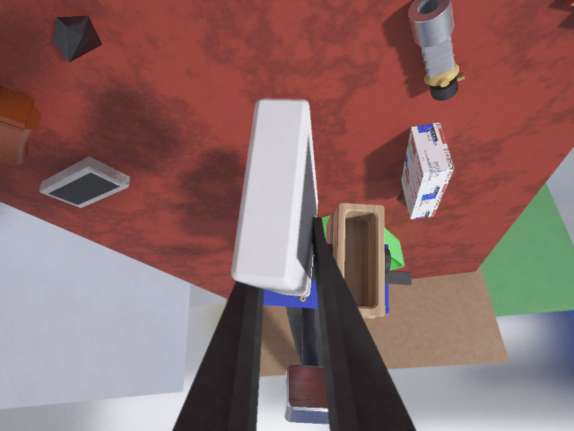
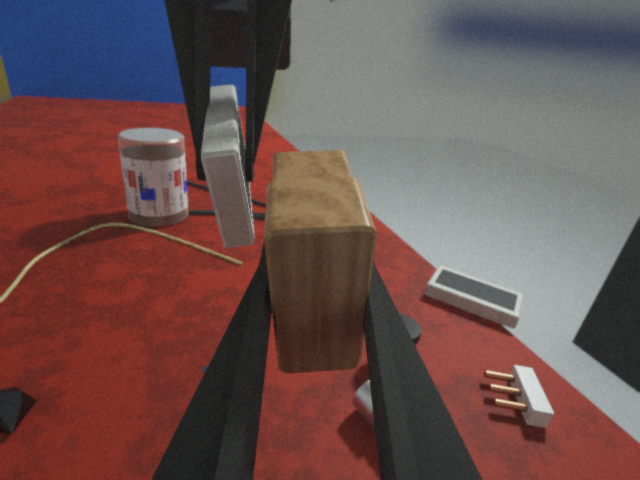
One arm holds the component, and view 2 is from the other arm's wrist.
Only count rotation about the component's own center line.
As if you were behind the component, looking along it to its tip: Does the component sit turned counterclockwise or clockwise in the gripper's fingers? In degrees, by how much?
Clockwise, 7 degrees
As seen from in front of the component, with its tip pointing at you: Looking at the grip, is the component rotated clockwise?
No
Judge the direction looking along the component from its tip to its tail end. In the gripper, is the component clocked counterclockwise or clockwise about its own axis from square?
Counterclockwise
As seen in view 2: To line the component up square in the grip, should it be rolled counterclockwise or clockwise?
Clockwise
